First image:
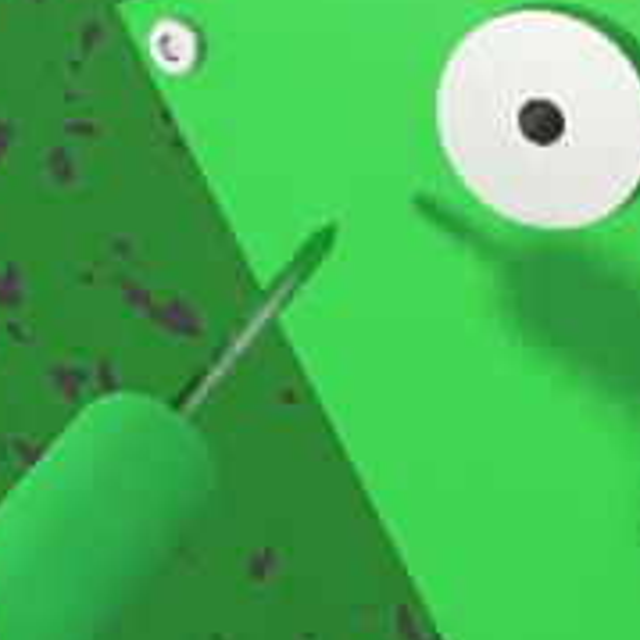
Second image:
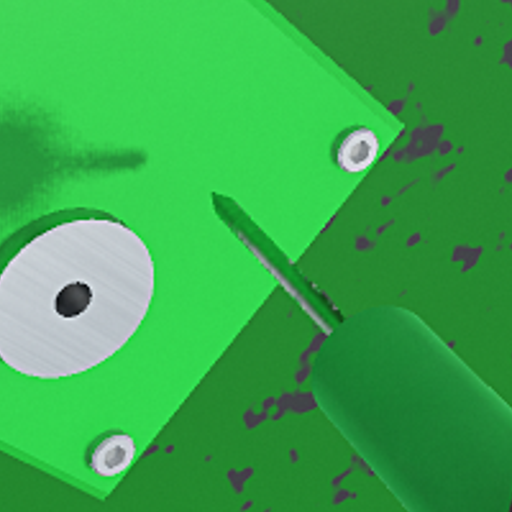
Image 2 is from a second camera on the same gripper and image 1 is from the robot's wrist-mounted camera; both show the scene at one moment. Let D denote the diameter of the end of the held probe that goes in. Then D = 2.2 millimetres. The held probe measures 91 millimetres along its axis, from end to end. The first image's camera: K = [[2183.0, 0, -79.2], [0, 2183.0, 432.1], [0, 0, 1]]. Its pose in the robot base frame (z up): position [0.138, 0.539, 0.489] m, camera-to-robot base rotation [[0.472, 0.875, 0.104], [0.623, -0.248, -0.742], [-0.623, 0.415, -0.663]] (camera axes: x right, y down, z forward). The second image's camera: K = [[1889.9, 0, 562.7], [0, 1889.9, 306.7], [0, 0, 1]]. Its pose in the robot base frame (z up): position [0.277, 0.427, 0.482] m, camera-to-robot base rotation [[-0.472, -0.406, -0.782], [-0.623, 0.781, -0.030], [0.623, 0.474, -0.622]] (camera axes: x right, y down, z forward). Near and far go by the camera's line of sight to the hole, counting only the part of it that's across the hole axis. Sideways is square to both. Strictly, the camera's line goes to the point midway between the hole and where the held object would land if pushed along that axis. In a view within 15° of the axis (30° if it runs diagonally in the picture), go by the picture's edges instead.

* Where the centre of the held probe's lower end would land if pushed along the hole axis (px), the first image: (374, 196)
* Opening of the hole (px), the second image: (73, 299)
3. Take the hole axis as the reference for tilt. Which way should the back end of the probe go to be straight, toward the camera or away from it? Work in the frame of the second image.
Away from the camera, by 9°.
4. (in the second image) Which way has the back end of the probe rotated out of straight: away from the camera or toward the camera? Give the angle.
Toward the camera, 9°
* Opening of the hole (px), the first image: (541, 122)
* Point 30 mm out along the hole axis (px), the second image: (232, 462)
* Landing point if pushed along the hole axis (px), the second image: (179, 165)
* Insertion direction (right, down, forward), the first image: [0.62, -0.41, 0.66]
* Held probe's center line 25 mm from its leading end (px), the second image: (321, 310)
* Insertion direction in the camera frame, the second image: [-0.62, -0.47, 0.62]
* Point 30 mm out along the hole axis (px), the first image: (348, 264)
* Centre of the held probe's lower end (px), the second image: (212, 193)
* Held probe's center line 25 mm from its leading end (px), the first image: (205, 384)
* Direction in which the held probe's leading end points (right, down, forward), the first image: [0.51, -0.53, 0.68]
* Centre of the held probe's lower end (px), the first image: (336, 223)
